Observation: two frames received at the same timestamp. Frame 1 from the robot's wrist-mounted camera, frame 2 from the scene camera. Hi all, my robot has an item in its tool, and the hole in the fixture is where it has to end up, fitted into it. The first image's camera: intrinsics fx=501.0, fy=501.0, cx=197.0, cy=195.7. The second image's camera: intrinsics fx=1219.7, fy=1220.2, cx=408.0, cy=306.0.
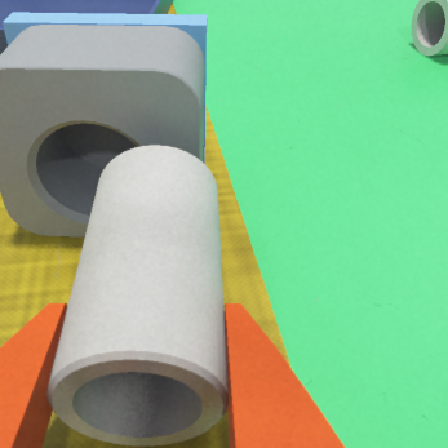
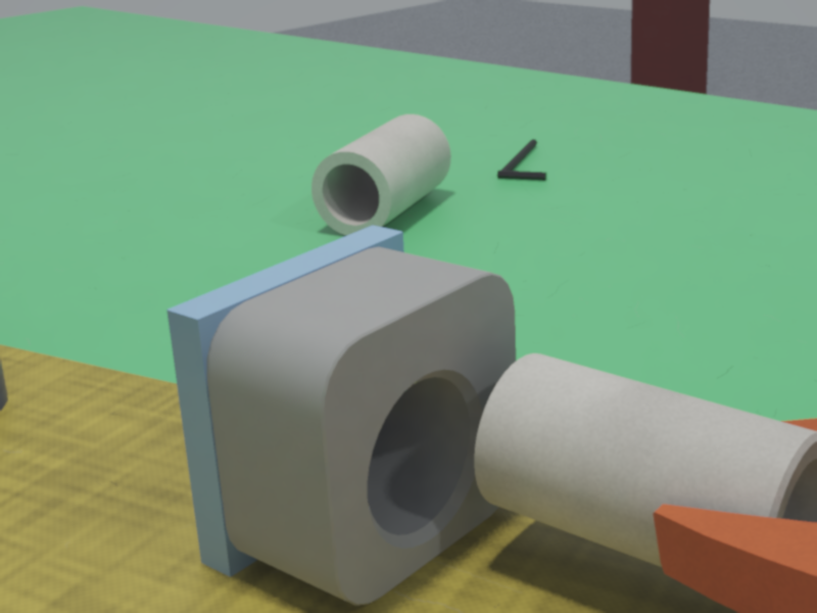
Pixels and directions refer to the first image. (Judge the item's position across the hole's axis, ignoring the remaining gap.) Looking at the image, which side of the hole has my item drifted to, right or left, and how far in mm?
Right, 19 mm
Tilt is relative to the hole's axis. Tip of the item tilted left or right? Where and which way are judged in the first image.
Left
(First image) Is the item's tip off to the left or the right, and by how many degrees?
The left, 2.7°
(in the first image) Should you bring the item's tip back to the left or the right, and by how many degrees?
The right, 2.7°
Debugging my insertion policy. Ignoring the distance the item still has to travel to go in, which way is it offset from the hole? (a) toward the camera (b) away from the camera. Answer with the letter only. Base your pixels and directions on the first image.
a
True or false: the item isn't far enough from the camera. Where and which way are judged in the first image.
True
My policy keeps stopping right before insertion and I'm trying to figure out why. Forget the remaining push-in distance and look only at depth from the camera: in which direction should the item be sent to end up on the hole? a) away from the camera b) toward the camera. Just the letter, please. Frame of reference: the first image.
a
